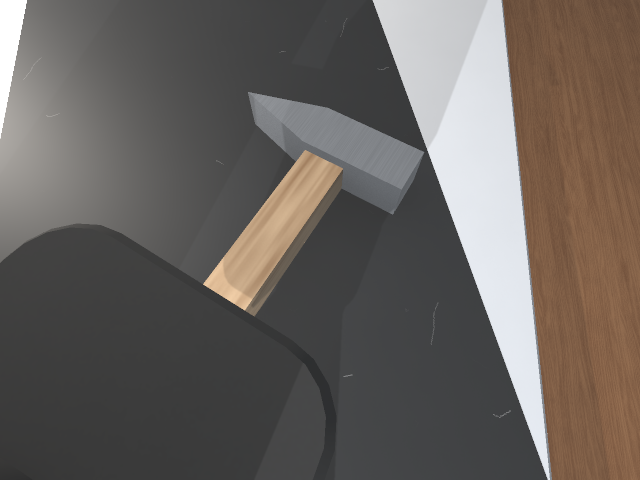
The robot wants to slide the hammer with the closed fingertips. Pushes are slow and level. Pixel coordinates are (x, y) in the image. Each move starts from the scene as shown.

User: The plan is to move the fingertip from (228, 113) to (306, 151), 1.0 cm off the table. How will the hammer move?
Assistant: It slides, and turns clockwise by about 15° (seen from above).

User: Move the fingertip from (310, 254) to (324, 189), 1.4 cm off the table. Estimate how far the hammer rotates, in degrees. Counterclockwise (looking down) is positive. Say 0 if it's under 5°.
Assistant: -10

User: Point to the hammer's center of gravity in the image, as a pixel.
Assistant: (332, 164)

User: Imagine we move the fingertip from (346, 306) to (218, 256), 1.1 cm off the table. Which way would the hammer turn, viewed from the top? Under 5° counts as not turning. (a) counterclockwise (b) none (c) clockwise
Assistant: c

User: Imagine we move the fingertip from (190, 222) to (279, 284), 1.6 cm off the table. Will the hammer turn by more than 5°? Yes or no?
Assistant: Yes

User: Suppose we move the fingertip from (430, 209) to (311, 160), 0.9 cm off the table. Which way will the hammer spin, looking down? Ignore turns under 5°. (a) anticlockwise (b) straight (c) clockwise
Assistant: b
